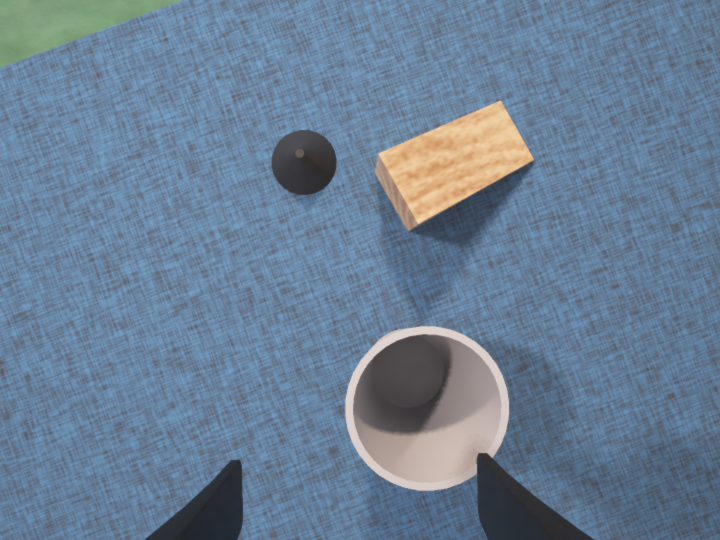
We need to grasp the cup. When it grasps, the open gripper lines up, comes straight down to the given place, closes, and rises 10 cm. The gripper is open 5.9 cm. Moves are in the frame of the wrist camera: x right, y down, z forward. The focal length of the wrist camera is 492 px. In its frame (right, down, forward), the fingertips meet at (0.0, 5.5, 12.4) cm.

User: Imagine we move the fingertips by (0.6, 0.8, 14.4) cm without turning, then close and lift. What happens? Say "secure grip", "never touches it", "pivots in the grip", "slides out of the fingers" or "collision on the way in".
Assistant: secure grip
